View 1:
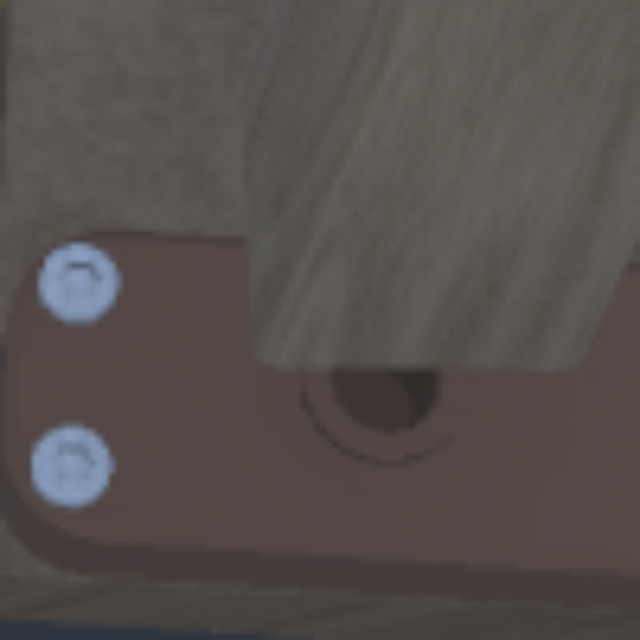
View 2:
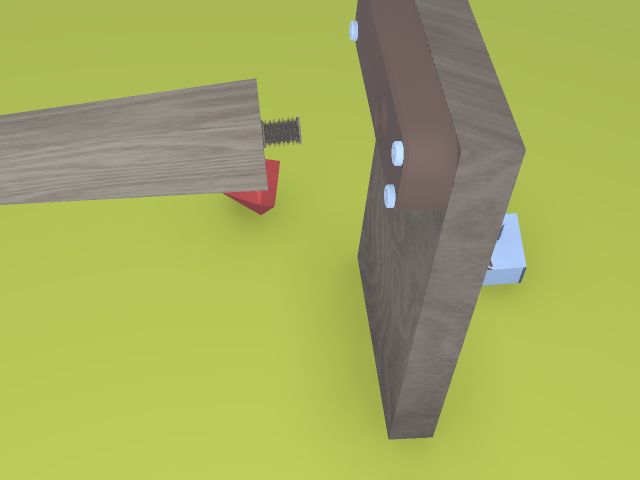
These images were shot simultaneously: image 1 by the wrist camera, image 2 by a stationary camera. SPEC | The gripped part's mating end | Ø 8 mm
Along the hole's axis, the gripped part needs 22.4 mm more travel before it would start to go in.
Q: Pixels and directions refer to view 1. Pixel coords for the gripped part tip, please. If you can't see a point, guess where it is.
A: (383, 280)

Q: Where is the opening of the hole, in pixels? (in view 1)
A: (386, 378)

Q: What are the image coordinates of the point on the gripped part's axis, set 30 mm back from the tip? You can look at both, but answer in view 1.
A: (465, 83)

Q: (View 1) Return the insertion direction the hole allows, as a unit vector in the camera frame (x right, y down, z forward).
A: [-0.05, 0.26, 0.96]

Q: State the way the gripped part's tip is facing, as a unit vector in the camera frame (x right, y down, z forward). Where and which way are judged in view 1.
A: [-0.04, 0.37, 0.93]

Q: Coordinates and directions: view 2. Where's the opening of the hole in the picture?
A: (377, 118)

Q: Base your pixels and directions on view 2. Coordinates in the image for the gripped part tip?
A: (300, 130)

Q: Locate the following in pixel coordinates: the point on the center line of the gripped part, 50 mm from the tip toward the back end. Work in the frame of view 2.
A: (118, 148)

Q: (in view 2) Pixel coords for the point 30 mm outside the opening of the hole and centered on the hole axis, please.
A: (271, 118)

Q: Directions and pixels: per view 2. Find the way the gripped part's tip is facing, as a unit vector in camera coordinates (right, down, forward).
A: [0.99, -0.11, 0.05]

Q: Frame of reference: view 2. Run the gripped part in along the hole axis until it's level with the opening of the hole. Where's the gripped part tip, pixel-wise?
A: (379, 129)

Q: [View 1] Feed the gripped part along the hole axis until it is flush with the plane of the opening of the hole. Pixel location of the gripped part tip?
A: (331, 368)

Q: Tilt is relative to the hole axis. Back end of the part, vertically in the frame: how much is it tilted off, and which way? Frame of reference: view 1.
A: 6°, up

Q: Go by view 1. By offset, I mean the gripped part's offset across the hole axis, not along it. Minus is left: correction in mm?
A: 4.4 mm

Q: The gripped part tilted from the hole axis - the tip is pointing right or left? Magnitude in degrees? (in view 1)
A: 0°

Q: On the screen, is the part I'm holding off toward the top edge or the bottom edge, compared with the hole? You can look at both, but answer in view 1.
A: top

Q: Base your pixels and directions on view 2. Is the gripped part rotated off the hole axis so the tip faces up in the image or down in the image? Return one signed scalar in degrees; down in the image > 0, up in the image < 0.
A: -5
